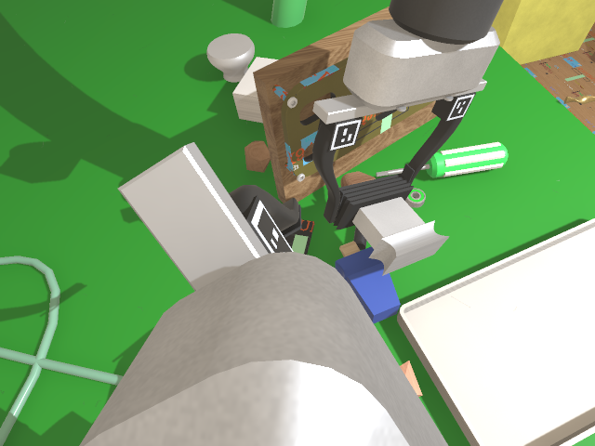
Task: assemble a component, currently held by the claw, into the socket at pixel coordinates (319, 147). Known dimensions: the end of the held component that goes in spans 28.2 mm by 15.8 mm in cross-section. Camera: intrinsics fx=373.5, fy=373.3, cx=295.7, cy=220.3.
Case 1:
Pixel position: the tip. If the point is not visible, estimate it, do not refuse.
[350, 177]
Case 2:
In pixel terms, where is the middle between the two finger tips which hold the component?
[365, 207]
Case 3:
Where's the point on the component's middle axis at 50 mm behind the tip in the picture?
[393, 228]
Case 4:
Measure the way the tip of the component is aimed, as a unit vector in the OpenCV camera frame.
[-0.49, -0.72, 0.49]
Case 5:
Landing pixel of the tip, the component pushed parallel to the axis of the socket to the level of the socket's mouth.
[327, 156]
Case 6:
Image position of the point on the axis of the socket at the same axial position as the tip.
[343, 169]
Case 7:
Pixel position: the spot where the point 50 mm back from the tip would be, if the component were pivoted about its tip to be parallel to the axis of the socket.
[400, 223]
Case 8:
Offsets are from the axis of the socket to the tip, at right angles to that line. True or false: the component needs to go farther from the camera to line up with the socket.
False
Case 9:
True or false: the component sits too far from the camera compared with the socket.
True
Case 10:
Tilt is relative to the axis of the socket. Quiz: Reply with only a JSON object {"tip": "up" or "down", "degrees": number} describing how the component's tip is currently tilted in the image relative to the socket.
{"tip": "up", "degrees": 6}
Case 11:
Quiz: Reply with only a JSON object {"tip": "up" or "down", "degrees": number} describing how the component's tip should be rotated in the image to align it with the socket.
{"tip": "down", "degrees": 6}
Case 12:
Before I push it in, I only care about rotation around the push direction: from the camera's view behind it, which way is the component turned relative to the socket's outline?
Clockwise
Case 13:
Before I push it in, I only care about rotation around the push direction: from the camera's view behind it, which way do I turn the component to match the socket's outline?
Counterclockwise
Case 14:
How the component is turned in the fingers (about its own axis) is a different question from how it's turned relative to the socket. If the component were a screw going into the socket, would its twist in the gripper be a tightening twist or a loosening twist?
It would be a tightening twist of 6 degrees.
